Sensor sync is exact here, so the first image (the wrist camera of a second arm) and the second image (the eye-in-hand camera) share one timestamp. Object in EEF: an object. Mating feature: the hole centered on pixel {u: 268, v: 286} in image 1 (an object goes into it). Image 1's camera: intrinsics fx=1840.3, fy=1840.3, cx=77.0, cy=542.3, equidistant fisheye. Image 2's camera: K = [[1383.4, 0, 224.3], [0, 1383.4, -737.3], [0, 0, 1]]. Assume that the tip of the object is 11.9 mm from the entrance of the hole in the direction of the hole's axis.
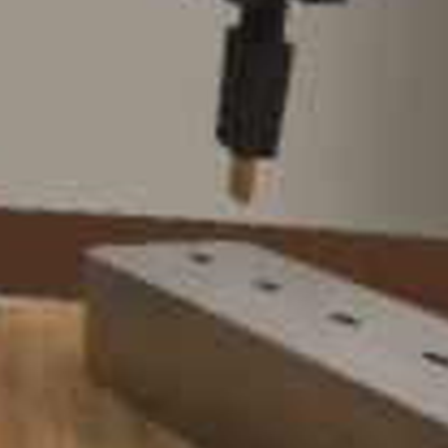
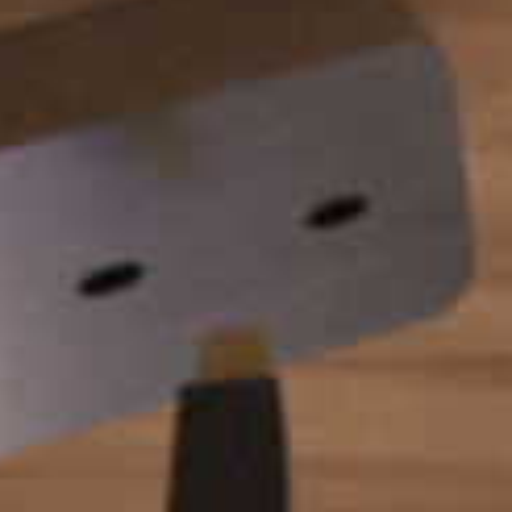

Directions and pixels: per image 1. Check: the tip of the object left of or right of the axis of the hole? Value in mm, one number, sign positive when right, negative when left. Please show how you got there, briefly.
Tip at [238, 196], hole at [268, 286]
Gap along the axis ≈ 11.9 mm
Pushed straight in, it lands at [235, 274]
Its miss has a component of 32.7 px left
Scale that way ≈ 6.76 px/mm
Offset = 32.7 / 6.76 = 4.8 mm
=> -4.8
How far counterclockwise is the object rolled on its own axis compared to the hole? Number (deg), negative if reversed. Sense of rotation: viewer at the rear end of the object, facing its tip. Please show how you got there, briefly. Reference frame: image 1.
Across its tip, its midline runs from [231, 197] to [246, 196]
Matched to the hole, that would run from [231, 197] to [246, 196]
So it's rolled about 0°
=> 0
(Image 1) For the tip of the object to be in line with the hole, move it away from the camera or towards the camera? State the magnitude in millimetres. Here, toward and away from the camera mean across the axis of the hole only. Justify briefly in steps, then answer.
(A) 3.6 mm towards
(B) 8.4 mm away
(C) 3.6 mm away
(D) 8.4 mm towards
Image 1: tip at [238, 196], hole at [268, 286]
Image 2: tip at [234, 339], hole at [110, 279]
Let g be the gap along the axis, d the offset away from image 1's camera, and s the offset to the right in image 1
s ≈ -4.8 mm
In image 1 it looks 13.2 mm out along the axis: 0.98 g + 0.19 d = 13.2
In image 2 it looks 9.7 mm across the axis (right is positive): 0.86 d - 0.51 s = 9.7
Solving: g = 11.8 mm, d = 8.4 mm
=> D
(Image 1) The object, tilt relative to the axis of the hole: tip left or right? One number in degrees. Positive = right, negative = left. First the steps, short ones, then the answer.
Tip at [238, 196]
20 mm back along its center line: [255, 70]
If it were straight, that would be at [243, 63]
The difference has a component of 12.9 px right
At about 6.87 px/mm, that's 12.9 / 6.87 = 1.9 mm
Its rear end leans asin(1.9 / 20) = 5° that way, so its tip points left
=> -5
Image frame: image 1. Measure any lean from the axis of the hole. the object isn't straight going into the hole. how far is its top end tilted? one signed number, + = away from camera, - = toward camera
-13°
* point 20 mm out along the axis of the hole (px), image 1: [273, 150]
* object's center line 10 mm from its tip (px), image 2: [232, 435]
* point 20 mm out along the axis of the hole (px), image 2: [146, 455]
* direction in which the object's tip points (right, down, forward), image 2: [0.02, -0.03, 1.00]
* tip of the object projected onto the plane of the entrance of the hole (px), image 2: [206, 246]
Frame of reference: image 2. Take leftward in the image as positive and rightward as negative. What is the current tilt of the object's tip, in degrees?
-14°
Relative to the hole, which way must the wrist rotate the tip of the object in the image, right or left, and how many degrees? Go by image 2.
Left, 14 degrees
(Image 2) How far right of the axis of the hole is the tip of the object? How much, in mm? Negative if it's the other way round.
9.7
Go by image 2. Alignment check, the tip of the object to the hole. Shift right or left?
left
